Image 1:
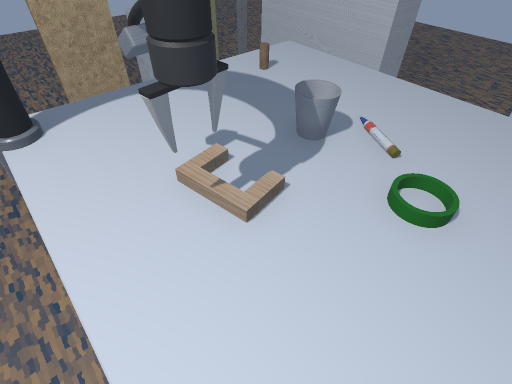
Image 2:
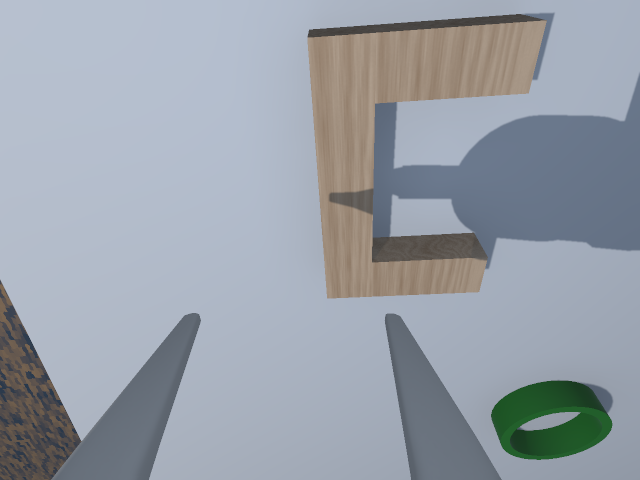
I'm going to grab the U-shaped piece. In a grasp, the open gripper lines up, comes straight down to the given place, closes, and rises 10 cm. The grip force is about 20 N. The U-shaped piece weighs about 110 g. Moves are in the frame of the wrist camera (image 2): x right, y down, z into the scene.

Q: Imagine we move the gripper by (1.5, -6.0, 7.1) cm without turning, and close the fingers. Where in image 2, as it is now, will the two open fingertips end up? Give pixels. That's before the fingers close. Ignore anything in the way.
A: (273, 171) and (390, 171)

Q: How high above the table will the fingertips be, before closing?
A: 1.6 cm

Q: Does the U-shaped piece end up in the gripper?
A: Yes.

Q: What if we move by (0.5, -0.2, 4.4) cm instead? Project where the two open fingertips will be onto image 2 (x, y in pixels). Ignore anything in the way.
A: (242, 292) and (378, 292)
